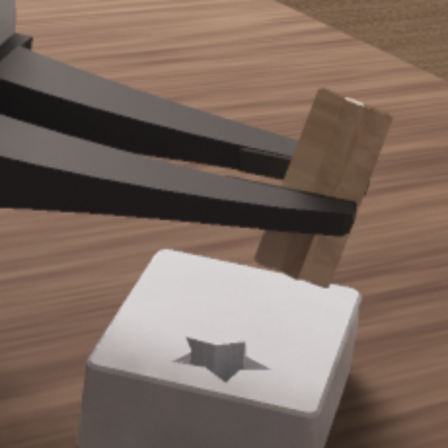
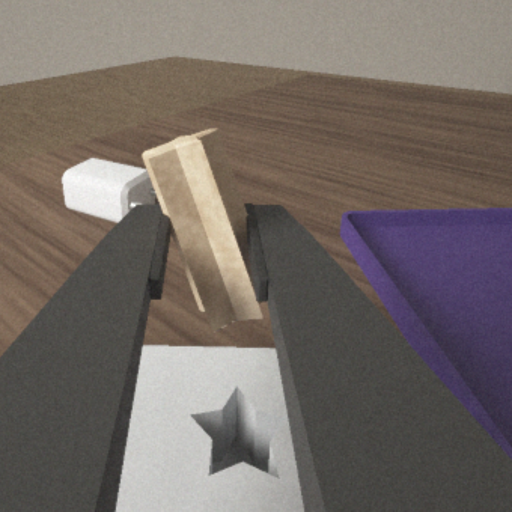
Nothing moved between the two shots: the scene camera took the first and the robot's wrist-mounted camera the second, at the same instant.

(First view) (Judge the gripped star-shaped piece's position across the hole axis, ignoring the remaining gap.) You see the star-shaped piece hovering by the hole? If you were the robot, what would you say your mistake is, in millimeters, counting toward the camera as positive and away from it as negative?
+1.4 mm
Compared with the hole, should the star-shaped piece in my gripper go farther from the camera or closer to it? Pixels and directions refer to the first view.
It should go farther from the camera.
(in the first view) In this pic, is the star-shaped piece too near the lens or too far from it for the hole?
Too near
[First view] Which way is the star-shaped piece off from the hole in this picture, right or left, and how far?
Right, 13.5 mm
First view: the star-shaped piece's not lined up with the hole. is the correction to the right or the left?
to the left
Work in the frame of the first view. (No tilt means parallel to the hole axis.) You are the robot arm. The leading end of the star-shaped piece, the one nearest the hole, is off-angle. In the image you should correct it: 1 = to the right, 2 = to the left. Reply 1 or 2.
1
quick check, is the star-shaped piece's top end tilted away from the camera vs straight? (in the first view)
yes
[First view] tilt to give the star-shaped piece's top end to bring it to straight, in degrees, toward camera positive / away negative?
+17.7°
